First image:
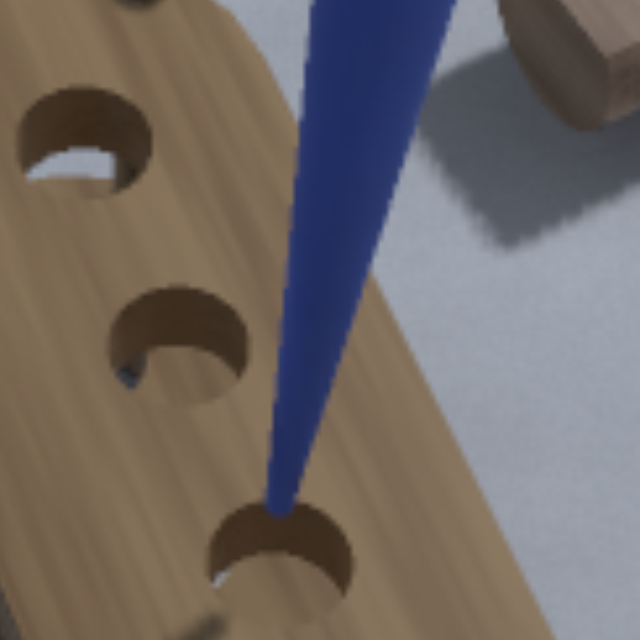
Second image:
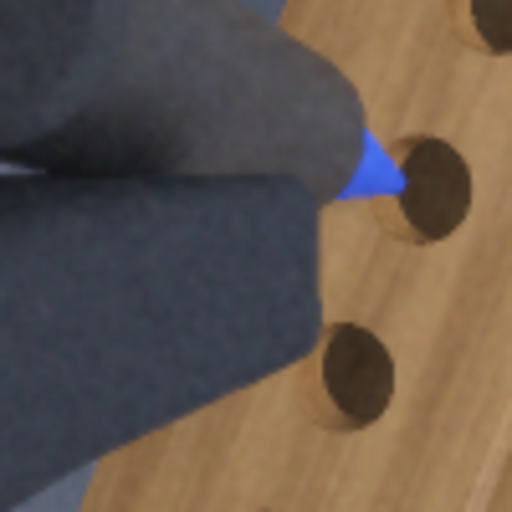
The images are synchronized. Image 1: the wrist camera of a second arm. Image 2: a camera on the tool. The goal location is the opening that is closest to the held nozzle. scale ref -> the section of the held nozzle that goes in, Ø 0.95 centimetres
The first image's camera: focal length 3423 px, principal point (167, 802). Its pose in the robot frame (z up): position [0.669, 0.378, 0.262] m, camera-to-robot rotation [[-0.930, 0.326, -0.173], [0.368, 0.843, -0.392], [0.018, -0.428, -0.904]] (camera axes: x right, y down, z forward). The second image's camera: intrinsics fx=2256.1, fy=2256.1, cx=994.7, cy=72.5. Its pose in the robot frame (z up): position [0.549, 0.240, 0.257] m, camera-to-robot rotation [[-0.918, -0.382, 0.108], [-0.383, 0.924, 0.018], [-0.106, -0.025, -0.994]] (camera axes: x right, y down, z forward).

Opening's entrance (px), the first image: (279, 562)
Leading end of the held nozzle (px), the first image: (278, 506)
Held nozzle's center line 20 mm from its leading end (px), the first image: (322, 290)
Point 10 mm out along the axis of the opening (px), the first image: (286, 488)
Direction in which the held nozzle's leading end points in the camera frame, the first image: [-0.11, 0.61, 0.78]
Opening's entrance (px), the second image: (419, 189)
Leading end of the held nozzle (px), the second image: (394, 183)
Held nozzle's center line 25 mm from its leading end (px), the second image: (347, 163)
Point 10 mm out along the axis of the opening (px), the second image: (378, 192)
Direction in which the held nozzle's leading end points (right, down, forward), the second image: [-0.11, 0.11, 0.99]
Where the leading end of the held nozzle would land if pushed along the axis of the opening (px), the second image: (421, 181)
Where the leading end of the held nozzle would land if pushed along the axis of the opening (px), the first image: (274, 554)
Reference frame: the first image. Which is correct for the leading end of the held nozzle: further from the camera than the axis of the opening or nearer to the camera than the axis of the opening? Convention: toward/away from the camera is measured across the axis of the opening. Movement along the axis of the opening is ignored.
Further
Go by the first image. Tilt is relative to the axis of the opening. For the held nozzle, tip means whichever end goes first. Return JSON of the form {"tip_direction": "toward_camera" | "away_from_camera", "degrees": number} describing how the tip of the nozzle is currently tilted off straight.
{"tip_direction": "toward_camera", "degrees": 12.9}
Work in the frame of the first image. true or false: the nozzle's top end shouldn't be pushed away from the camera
true
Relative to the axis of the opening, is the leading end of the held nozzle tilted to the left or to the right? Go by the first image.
Left
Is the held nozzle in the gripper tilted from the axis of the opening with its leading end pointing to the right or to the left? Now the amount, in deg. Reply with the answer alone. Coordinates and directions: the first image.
4.3° left
